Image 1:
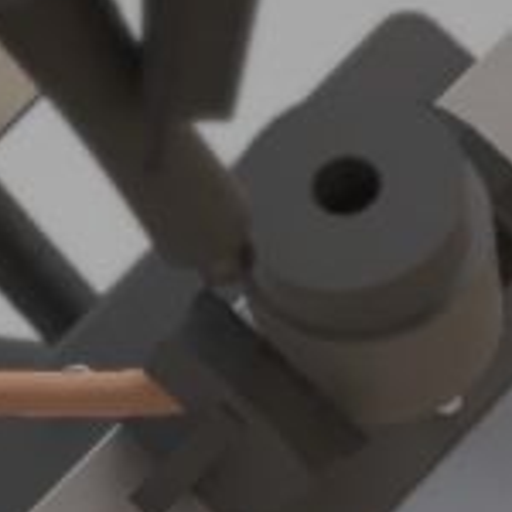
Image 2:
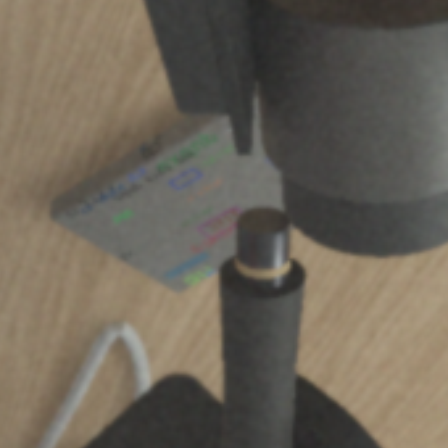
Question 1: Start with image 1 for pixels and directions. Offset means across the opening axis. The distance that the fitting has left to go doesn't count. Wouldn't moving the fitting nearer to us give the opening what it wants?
No
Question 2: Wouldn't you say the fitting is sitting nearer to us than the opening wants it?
Yes
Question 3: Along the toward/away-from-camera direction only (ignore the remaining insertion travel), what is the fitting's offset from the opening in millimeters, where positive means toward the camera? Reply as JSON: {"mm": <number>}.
{"mm": 3.6}
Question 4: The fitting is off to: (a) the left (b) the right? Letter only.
a
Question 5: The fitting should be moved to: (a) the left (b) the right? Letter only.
b
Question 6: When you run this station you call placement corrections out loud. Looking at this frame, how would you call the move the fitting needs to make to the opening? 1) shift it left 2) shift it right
2
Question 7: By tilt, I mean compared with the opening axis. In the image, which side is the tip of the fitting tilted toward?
Right
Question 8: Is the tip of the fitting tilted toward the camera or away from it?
toward
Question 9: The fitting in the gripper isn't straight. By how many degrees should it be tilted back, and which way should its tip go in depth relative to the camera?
3°, tip away from the camera
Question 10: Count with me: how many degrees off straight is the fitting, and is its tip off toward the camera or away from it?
3 degrees, toward the camera.
